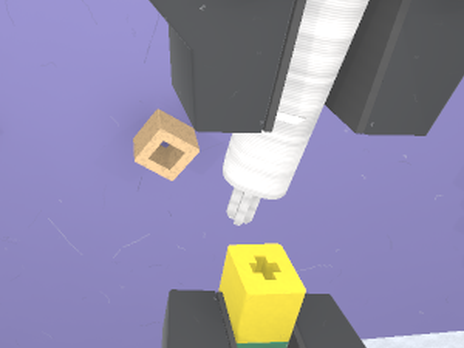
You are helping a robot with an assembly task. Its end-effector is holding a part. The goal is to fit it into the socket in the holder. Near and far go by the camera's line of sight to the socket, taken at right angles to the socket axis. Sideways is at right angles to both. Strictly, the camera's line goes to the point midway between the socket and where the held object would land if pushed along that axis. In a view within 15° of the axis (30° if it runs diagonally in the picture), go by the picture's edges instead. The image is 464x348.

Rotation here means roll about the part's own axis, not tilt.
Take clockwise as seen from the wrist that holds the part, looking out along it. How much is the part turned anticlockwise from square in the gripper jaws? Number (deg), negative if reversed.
-26
